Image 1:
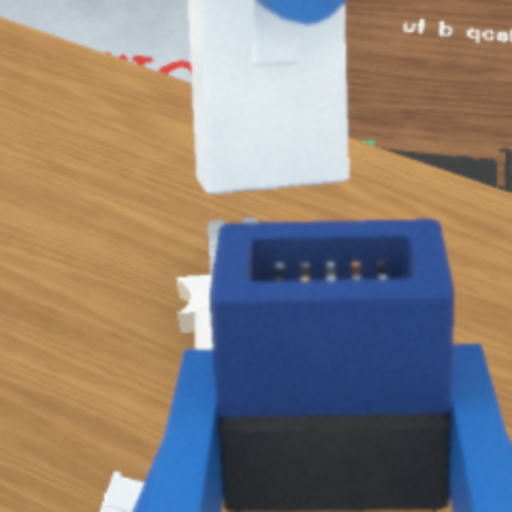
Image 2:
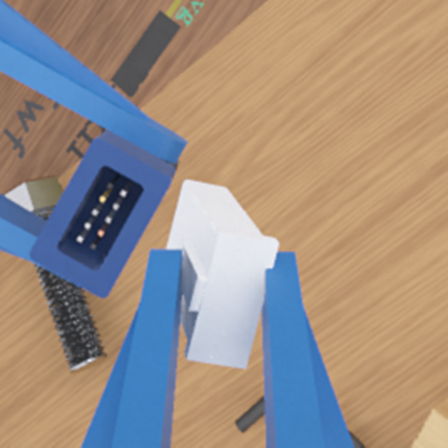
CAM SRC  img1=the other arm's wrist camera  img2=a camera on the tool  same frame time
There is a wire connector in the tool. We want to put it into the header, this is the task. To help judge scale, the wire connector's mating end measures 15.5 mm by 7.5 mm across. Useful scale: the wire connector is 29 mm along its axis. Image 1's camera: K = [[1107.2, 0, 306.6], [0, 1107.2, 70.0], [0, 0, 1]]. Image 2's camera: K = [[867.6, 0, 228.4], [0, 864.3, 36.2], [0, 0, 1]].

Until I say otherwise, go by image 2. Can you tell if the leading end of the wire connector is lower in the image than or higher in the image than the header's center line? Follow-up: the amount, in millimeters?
1.6 mm lower
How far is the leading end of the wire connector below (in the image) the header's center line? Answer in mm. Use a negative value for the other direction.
1.6
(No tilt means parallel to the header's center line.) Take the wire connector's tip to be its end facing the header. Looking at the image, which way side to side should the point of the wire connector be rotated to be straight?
Right
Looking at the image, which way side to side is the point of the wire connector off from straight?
Left
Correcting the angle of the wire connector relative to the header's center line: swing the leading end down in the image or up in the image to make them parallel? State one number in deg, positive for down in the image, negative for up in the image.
6
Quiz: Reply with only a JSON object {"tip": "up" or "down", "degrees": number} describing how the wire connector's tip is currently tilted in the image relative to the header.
{"tip": "up", "degrees": 6}
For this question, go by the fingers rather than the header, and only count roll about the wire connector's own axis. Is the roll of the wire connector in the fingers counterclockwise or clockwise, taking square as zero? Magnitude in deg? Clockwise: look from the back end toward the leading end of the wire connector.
13° clockwise
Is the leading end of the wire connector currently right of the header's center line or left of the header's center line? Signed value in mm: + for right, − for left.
15.3
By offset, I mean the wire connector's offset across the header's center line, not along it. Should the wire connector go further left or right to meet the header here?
left
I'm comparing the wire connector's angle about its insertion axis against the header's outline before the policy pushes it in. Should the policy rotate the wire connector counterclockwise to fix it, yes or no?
No.
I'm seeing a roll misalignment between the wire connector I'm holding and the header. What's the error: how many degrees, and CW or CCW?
15° CCW
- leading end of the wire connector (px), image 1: (272, 180)
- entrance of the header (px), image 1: (330, 258)
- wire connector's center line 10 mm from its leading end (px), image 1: (268, 89)
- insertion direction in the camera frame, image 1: [0.03, 0.93, 0.37]
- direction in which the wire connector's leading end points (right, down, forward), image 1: [0.03, 0.99, 0.14]
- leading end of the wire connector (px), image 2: (194, 229)
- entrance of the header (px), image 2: (100, 218)
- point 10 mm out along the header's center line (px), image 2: (90, 231)
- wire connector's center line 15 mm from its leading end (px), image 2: (211, 261)
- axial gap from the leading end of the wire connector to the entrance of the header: 1.3 mm
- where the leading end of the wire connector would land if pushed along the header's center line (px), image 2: (194, 227)
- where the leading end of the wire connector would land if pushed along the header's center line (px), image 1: (272, 191)
